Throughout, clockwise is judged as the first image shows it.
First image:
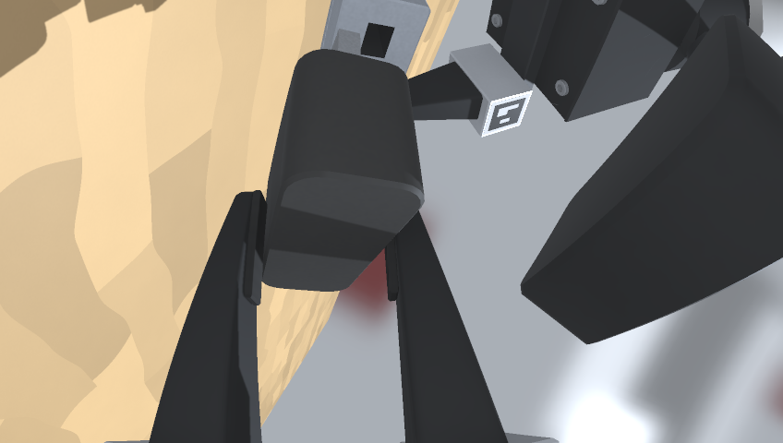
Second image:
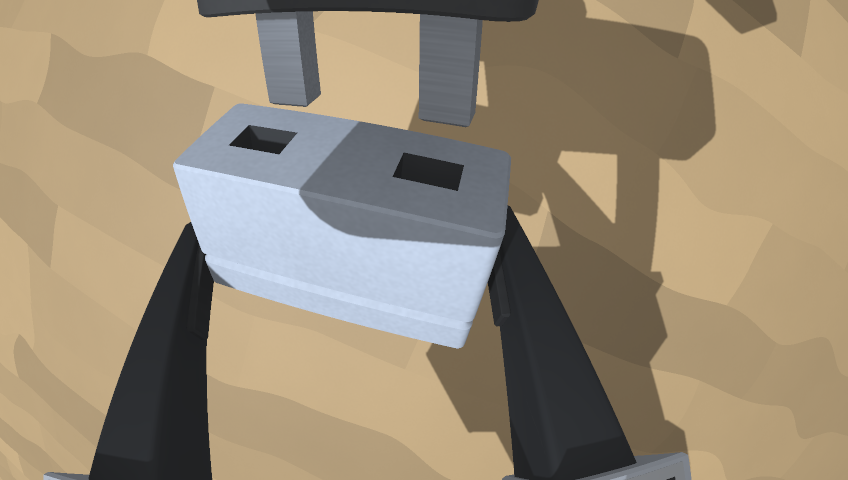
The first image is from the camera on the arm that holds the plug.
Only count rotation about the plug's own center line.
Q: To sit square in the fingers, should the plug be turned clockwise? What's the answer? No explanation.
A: No
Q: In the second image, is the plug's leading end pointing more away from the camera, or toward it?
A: Away
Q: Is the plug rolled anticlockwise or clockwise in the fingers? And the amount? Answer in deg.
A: Clockwise, 19°
